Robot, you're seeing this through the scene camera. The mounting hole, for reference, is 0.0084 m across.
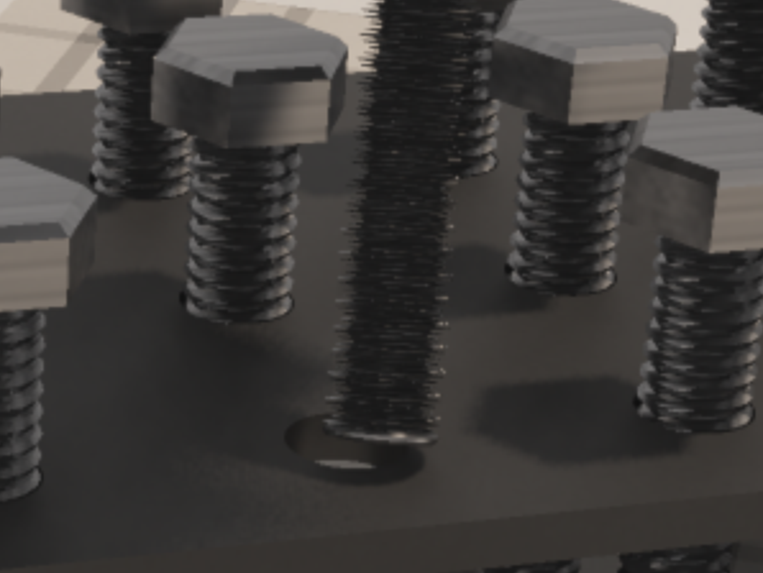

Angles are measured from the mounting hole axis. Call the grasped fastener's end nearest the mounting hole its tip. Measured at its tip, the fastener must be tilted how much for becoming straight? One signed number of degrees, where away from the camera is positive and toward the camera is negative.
+21.9°
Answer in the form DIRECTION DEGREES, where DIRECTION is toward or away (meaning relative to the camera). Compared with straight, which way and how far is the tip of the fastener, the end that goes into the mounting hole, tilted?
toward 21.9
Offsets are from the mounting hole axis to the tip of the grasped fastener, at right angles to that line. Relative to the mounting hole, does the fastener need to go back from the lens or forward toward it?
Back from the lens, 2.6 mm.
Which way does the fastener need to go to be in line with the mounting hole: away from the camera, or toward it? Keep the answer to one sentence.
It needs to go away from the camera.
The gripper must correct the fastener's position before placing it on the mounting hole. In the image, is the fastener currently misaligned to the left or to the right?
To the right
